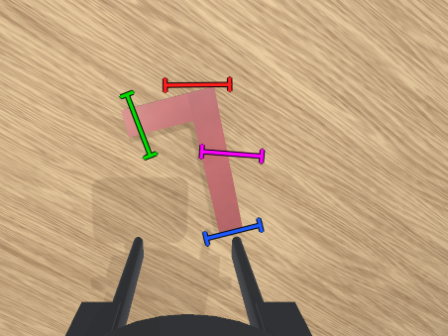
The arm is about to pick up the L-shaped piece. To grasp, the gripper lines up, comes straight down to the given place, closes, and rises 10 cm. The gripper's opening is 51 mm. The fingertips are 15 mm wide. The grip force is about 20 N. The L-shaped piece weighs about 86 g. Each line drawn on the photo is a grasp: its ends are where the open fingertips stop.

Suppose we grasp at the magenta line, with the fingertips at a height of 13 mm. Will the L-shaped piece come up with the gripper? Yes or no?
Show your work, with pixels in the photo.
Open fingertips: (201, 151) and (261, 156)
Way in: a finger hits the L-shaped piece at (200, 146).
Answer: No
